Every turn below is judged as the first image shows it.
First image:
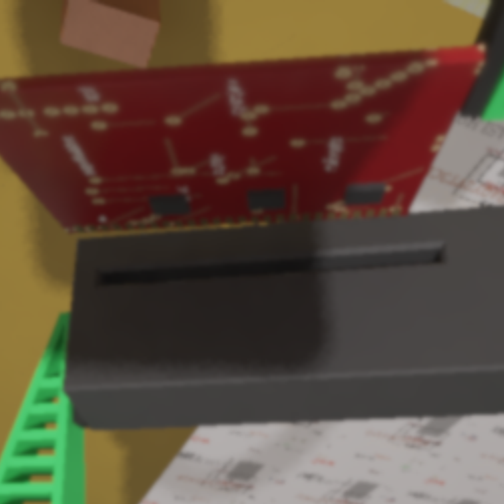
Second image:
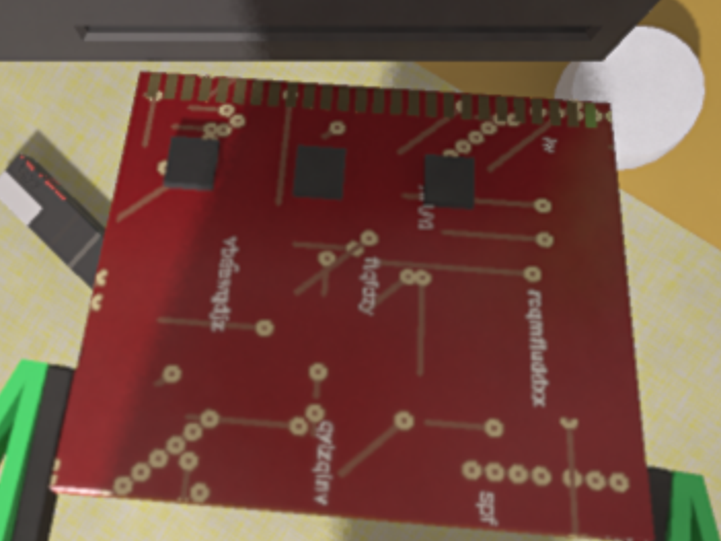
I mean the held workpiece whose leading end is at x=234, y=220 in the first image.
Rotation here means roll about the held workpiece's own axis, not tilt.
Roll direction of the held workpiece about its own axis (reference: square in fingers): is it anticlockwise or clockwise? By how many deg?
1 deg anticlockwise
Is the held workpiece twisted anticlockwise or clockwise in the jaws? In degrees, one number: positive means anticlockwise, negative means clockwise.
1
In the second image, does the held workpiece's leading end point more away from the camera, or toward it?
Away
